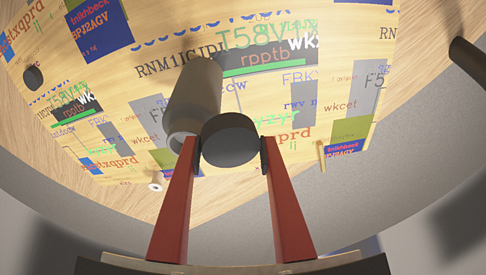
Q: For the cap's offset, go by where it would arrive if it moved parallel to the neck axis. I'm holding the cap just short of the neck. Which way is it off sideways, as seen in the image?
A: Right.
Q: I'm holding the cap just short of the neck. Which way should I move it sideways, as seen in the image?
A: Left.
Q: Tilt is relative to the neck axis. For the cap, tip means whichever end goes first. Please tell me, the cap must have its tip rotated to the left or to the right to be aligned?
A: To the right.
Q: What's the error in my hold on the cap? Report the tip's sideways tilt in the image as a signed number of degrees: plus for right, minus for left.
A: -10°
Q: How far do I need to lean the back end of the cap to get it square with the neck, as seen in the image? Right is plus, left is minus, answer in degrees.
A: -10°
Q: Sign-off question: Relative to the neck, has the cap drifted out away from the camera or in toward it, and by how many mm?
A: In toward the camera, 18.2 mm
